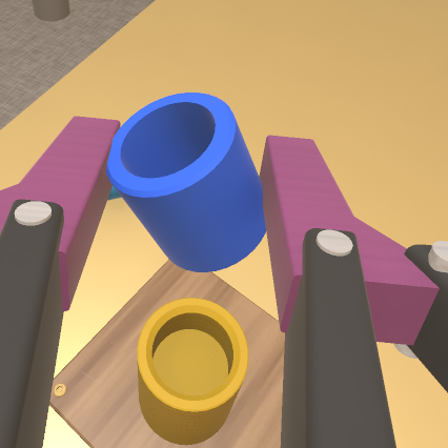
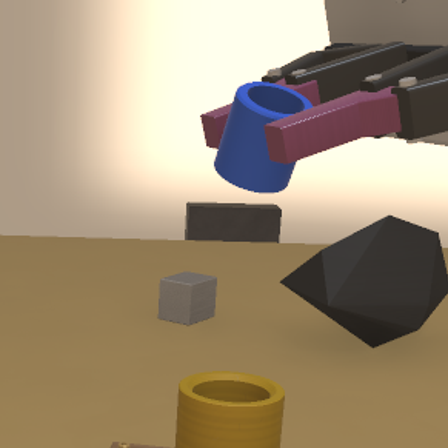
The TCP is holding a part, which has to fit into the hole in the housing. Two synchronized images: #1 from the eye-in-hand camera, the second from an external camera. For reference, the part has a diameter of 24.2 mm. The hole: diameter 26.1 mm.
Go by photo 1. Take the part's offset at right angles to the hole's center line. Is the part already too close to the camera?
Yes
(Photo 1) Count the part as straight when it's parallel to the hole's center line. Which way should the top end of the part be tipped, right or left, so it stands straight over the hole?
It should be tipped right.
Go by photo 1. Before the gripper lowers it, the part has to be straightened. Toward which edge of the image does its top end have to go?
Right
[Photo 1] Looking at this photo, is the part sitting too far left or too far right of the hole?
It's sitting too far left.
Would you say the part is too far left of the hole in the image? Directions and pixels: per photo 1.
Yes
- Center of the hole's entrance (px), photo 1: (193, 349)
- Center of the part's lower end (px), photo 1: (212, 219)
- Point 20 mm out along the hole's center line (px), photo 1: (198, 322)
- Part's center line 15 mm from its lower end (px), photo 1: (187, 174)
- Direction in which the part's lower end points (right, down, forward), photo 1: [0.35, 0.66, 0.67]
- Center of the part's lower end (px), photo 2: (251, 172)
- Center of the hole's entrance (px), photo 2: (231, 387)
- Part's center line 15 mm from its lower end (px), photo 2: (265, 129)
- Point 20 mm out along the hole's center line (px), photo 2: (235, 330)
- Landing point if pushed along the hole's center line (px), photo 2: (234, 388)
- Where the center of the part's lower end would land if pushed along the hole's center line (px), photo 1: (190, 351)
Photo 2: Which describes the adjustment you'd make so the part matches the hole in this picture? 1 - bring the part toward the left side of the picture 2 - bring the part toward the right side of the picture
1
